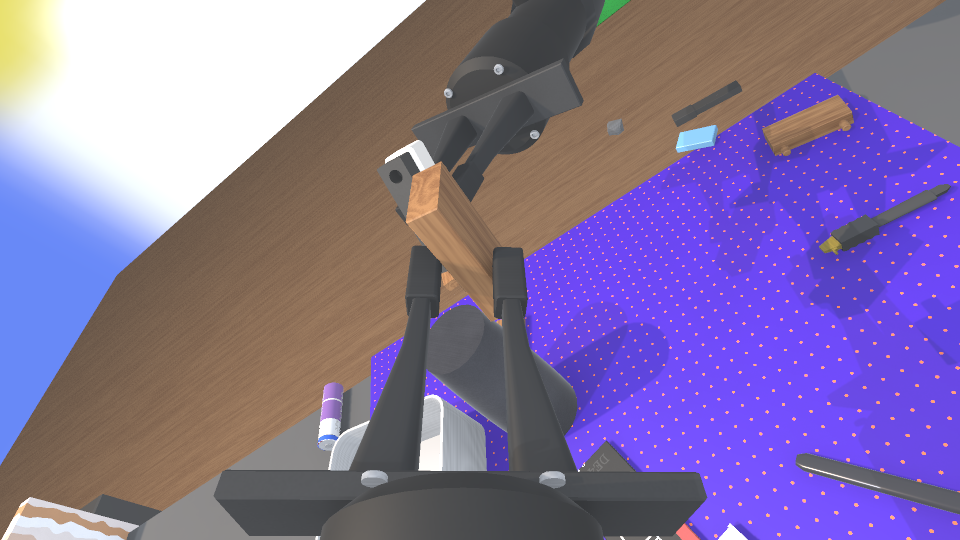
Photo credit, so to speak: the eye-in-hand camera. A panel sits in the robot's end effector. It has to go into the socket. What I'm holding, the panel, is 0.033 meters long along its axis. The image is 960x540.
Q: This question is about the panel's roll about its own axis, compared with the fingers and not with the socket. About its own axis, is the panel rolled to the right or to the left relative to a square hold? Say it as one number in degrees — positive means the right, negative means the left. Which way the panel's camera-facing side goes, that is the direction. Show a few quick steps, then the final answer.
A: Across its leading end, its midline runs from x=462, y=211 to x=474, y=206
Square in the fingers, that would run from x=461, y=208 to x=475, y=209
So it's rolled about 31° to the left
Answer: -31
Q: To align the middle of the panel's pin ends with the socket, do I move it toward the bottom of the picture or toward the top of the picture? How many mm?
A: 12.2 mm down
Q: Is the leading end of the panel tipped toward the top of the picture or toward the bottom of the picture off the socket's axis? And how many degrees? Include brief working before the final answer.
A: Leading end at x=468, y=209
30 mm back along its center line: x=467, y=265
If it were straight, that would be at x=442, y=242
The difference has a component of 22.5 px toward the bottom of the picture
At about 2.72 px/mm, that's 22.5 / 2.72 = 8.3 mm
Its back end leans asin(8.3 / 30) = 16° that way, so its leading end points toward the top of the picture
Answer: 16° up
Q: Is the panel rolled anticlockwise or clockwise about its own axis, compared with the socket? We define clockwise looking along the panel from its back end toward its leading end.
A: Clockwise
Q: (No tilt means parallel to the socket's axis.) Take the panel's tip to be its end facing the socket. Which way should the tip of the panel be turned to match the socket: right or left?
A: Right
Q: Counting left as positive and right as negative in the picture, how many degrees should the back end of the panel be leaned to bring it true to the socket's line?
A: 14°
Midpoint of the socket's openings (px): x=420, y=218
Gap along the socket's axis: 13.5 mm
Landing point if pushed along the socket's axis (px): x=477, y=196
